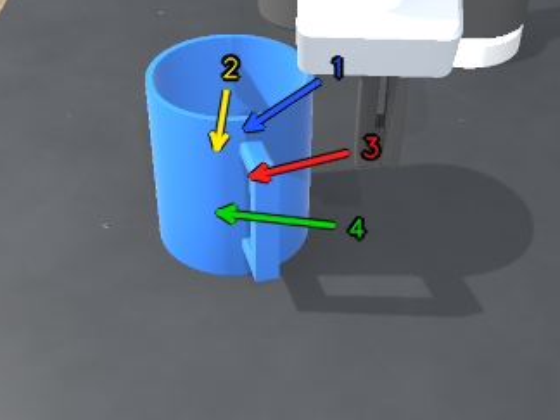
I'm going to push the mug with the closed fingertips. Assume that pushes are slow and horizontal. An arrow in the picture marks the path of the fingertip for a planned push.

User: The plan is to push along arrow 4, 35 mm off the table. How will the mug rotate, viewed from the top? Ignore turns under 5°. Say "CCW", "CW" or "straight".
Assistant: CW
